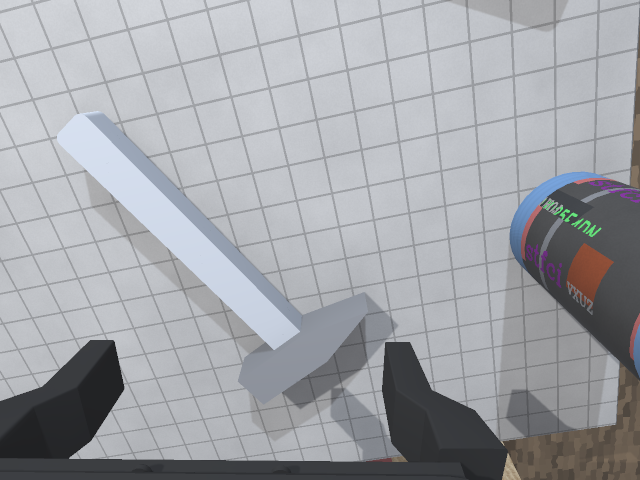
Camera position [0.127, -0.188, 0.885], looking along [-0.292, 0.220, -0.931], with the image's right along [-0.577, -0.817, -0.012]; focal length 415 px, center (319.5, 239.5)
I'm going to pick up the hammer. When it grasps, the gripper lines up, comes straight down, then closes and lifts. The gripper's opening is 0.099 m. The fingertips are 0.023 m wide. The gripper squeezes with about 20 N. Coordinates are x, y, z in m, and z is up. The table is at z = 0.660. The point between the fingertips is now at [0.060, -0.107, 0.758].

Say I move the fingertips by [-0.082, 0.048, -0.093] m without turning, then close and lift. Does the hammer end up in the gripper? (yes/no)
no
